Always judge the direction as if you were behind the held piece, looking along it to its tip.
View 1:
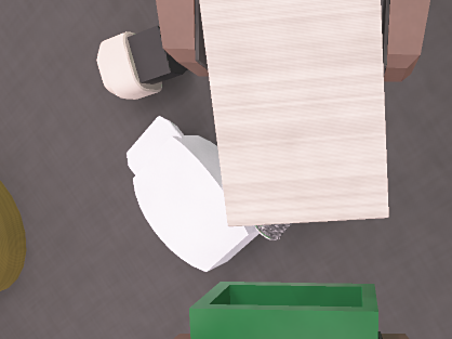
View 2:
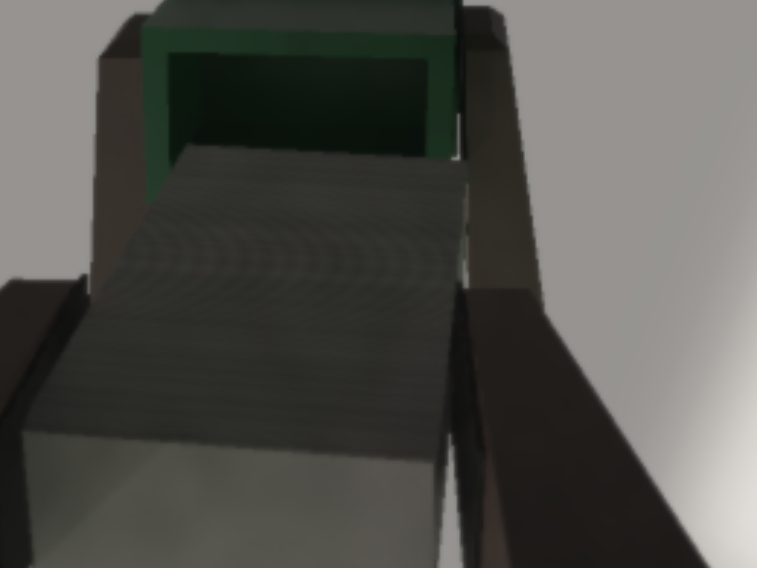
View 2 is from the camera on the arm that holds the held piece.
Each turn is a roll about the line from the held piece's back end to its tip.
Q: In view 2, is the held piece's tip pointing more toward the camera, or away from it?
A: away
